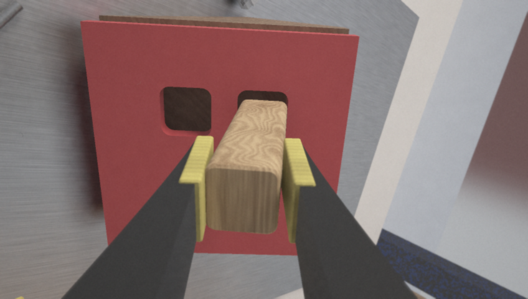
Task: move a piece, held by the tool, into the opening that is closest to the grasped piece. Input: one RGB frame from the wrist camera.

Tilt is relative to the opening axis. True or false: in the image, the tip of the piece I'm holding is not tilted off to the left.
True
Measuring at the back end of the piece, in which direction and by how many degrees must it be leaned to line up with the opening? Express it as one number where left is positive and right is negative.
-6°
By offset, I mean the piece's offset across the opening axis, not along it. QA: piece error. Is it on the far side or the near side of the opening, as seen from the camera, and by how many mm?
Far side, 1.0 mm
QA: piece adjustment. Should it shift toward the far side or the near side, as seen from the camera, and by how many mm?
Near side, 1.0 mm
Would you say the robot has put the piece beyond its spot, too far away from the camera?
Yes
